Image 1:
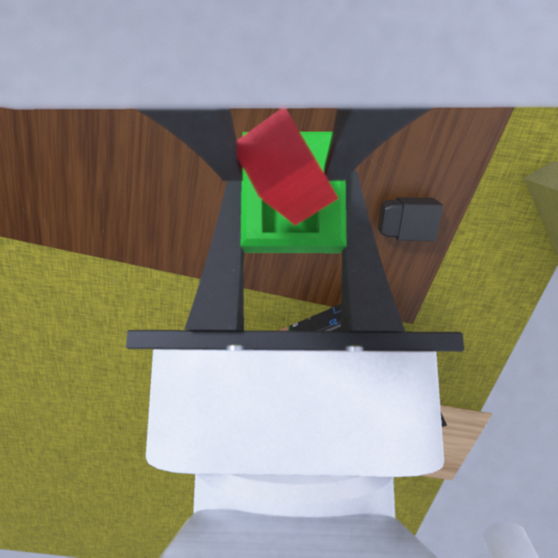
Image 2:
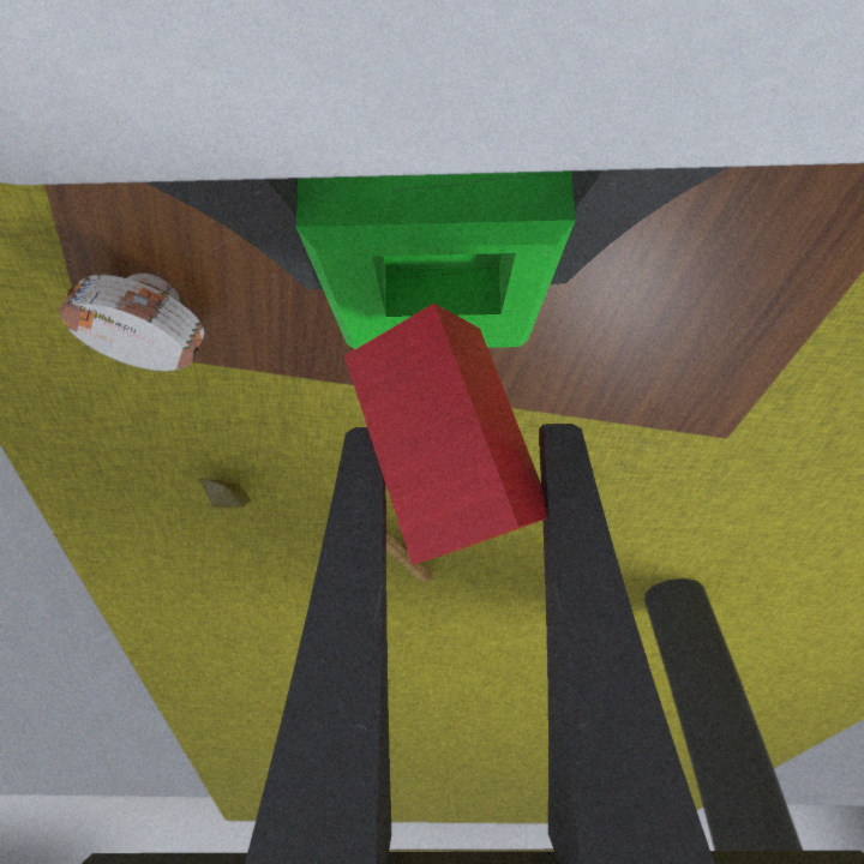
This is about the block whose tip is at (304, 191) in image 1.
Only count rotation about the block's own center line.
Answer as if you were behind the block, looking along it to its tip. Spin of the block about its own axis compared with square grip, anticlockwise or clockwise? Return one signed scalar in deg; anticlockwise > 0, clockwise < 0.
28

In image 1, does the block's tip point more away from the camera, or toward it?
Away

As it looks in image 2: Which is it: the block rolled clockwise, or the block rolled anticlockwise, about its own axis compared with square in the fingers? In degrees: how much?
28 degrees anticlockwise

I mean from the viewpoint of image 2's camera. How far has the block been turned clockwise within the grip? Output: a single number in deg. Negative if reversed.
-28
